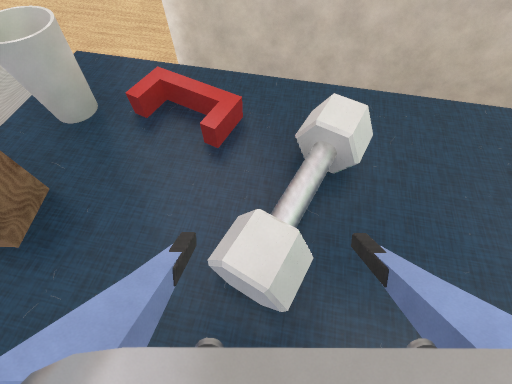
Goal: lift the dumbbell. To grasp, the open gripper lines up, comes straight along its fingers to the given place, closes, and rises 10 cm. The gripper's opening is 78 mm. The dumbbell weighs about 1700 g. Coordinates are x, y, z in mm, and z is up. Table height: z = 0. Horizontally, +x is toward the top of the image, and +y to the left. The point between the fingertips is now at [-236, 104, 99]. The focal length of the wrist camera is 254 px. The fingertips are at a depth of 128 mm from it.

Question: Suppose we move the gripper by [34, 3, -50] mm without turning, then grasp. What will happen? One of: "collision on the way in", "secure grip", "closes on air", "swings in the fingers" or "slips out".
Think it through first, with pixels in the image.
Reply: Open fingertips: [211, 219] and [315, 220]
Their height above the table: 48 mm
Way in: clear.
The fingers overlap it by 18 mm from their tips.
They meet a corner or a slope.
That's too steep for friction to hold.
Answer: slips out

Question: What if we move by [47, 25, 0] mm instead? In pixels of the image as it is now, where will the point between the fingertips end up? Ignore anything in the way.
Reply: [229, 164]

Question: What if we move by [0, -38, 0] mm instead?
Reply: [349, 239]

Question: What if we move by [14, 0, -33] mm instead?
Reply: [269, 236]

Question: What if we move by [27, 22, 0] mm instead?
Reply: [233, 193]

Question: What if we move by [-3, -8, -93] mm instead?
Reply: [276, 284]

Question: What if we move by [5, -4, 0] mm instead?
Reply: [281, 230]

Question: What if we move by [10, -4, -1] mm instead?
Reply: [280, 222]

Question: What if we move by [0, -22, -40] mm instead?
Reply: [304, 262]
